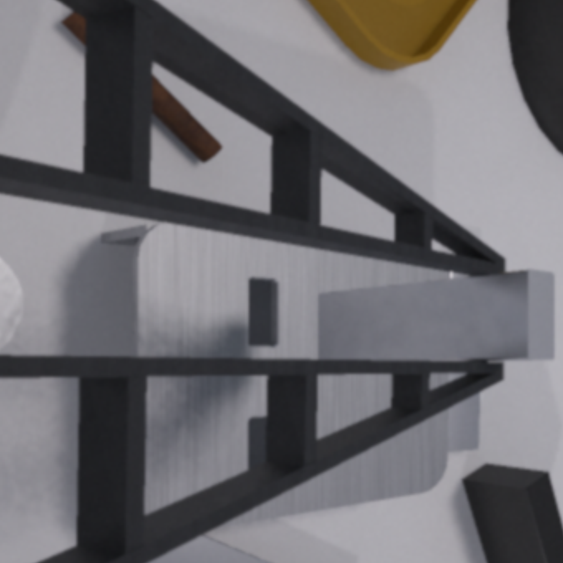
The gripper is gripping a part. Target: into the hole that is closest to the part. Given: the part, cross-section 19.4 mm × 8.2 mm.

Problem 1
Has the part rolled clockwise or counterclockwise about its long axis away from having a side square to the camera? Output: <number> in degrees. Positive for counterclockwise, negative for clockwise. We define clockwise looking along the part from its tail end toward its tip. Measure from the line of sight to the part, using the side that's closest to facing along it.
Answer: -6

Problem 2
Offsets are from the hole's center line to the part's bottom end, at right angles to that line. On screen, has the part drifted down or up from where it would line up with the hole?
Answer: Down

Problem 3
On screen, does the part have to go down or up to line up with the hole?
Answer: Up

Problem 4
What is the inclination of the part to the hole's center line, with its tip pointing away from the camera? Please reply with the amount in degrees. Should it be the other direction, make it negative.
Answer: 0

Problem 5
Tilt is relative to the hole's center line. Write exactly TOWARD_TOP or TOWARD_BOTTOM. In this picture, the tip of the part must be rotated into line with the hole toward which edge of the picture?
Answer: TOWARD_TOP

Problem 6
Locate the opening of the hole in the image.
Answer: [263, 312]

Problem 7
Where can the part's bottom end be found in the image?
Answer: [331, 328]

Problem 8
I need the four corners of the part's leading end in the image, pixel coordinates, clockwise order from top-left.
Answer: [317, 292], [344, 294], [344, 364], [317, 363]

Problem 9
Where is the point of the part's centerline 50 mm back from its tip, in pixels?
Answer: [451, 321]

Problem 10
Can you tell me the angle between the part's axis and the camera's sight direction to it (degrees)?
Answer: 33 degrees

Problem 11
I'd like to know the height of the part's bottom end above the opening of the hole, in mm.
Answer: 35.7 mm

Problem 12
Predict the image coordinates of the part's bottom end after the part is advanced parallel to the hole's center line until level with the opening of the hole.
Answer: [263, 329]

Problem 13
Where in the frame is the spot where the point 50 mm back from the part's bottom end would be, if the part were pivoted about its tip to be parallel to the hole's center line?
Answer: [451, 327]
